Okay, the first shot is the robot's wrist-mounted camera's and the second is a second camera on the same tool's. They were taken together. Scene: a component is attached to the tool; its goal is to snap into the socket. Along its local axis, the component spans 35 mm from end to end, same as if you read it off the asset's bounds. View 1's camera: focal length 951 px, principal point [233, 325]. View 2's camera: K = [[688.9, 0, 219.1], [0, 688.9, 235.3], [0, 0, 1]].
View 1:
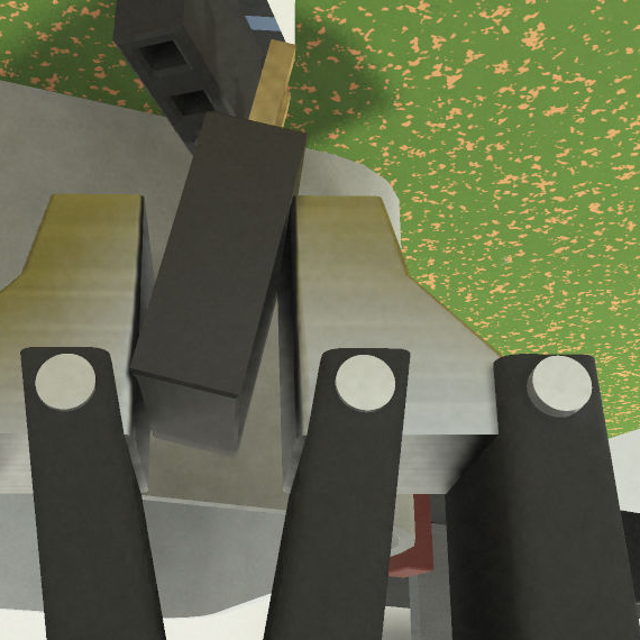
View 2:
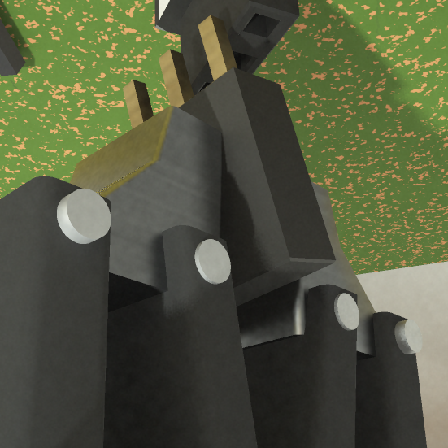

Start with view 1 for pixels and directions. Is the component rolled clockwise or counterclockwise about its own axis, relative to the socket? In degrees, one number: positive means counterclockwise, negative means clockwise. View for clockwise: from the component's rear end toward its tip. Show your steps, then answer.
Across its tip, its midline runs from [267, 93] to [290, 98]
Matched to the socket, that would run from [267, 95] to [289, 96]
So it's rolled about 21° clockwise
So: -21

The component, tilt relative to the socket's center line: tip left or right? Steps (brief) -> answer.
Tip at [278, 96]
30 mm back along its center line: [203, 368]
If it were straight, that would be at [275, 369]
The difference has a component of 71.5 px left
At about 10.95 px/mm, that's 71.5 / 10.95 = 6.5 mm
Its rear end leans asin(6.5 / 30) = 13° that way, so its tip points right
So: Right

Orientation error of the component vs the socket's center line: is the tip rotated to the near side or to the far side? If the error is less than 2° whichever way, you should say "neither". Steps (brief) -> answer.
If it were straight, the component would be seen about 53° from end-on
It's seen about 58° from end-on
Its rear end leans 58 - 53 = 5° to the far side, so its tip points to the near side
So: Near side

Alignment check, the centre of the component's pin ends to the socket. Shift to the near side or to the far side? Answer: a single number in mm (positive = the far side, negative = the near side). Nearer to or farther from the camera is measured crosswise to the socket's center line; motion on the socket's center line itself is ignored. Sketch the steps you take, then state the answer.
View 1: tip at [278, 96], socket at [192, 106]
View 2: tip at [170, 55], socket at [235, 63]
Let g be the gap along the axis, d the offset away from view 1's camera, and s the offset to the right in view 1
s ≈ 9.0 mm
In view 1 it looks -1.7 mm out along the axis: 0.8 g + 0.59 d - 0.03 s = -1.7
In view 2 it looks -1.5 mm out along the axis: 0.79 g - 0.4 d - 0.46 s = -1.5
Solving: g = 1.3 mm, d = -4.1 mm
So: +4.1

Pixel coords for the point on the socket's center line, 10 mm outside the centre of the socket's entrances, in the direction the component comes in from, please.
[188, 187]

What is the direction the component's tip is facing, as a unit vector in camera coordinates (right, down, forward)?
[0.25, -0.92, 0.31]

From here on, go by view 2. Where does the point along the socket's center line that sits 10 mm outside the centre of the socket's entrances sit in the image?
[238, 122]

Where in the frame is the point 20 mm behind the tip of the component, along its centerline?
[205, 186]

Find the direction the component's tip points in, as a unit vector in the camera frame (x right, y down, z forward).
[-0.25, -0.92, 0.30]

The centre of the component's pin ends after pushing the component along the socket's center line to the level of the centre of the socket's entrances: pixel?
[170, 48]

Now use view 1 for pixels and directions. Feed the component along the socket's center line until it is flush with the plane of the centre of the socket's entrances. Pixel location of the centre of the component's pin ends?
[278, 86]

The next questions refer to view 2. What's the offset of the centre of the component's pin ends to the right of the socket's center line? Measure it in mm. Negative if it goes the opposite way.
-9.1
